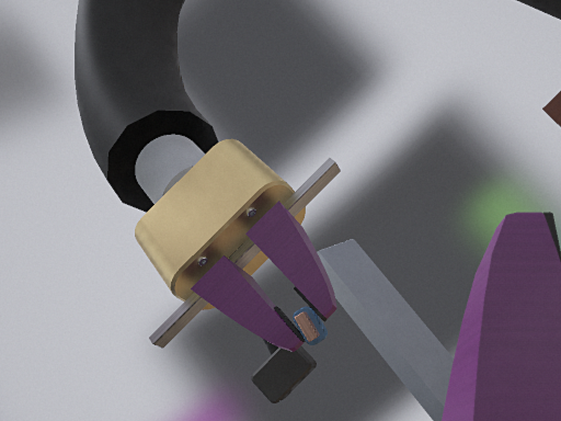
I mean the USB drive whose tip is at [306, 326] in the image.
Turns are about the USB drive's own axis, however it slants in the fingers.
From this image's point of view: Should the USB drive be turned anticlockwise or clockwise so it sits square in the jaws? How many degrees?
13° anticlockwise
